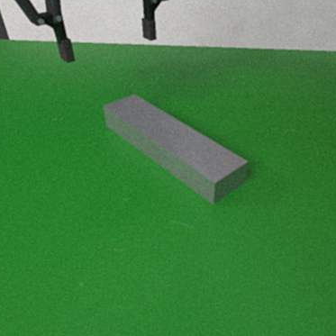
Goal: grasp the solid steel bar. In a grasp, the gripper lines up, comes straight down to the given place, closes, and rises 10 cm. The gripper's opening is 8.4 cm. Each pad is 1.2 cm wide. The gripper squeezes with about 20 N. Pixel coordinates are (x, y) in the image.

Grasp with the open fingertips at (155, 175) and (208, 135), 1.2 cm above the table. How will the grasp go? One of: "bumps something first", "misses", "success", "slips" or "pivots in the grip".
pivots in the grip
